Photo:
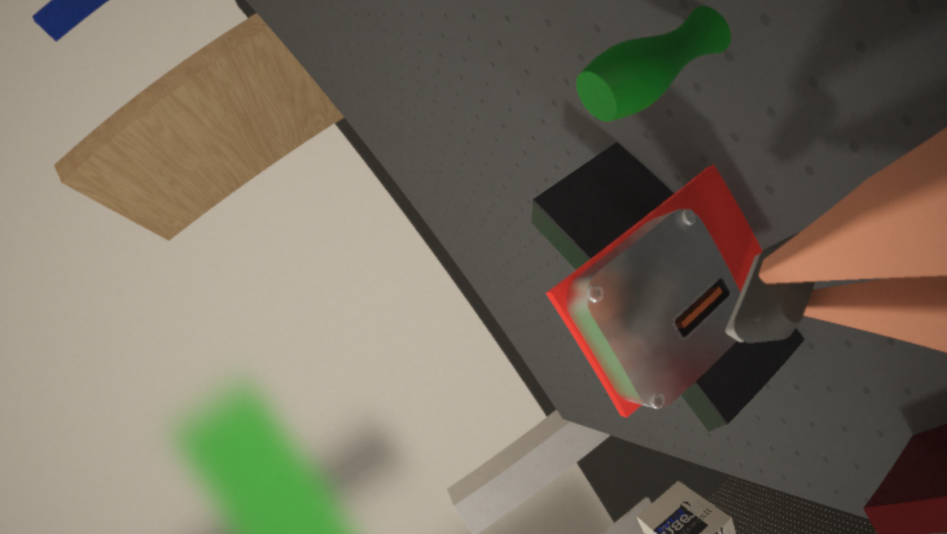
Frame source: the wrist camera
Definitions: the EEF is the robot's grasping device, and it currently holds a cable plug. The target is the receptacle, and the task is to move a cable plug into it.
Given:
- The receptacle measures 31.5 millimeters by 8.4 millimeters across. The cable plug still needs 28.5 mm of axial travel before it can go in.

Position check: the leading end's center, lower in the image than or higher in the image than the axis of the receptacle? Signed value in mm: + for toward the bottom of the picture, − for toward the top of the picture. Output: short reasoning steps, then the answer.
Leading end at (749, 297), receptacle at (703, 306)
Gap along the axis ≈ 28.5 mm
Pushed straight in, it lands at (703, 301)
Its miss has a component of 5.3 px toward the top of the picture
Scale that way ≈ 2.57 px/mm
Offset = 5.3 / 2.57 = 2.1 mm
Answer: -2.1
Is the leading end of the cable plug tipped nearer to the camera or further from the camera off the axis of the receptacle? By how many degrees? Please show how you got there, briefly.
Leading end at (749, 297)
30 mm back along its center line: (791, 285)
If it were straight, that would be at (810, 293)
The difference has a component of 15.8 px nearer to the camera
At about 2.01 px/mm, that's 15.8 / 2.01 = 7.9 mm
Its back end leans asin(7.9 / 30) = 15° that way, so its leading end points further from the camera
Answer: 15° further
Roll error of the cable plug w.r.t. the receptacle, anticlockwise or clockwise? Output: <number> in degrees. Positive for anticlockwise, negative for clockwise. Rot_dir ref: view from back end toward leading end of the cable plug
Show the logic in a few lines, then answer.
Across its leading end, its midline runs from (732, 337) to (764, 259)
Matched to the receptacle, that would run from (719, 324) to (776, 272)
So it's rolled about 25° anticlockwise
Answer: 25
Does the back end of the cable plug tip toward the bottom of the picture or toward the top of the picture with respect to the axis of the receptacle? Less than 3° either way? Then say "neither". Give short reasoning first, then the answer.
Leading end at (749, 297)
30 mm back along its center line: (791, 285)
If it were straight, that would be at (810, 293)
The difference has a component of 9.2 px toward the top of the picture
At about 3.44 px/mm, that's 9.2 / 3.44 = 2.7 mm
Its back end leans asin(2.7 / 30) = 5° that way, so its leading end points toward the bottom of the picture
Answer: Up
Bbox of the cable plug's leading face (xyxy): [723, 253, 772, 343]
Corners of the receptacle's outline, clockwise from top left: (673, 321), (722, 276), (731, 293), (683, 339)
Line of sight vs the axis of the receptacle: 37°
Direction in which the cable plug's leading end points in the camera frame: [0.27, 0.07, 0.96]
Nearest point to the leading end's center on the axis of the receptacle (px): (749, 304)
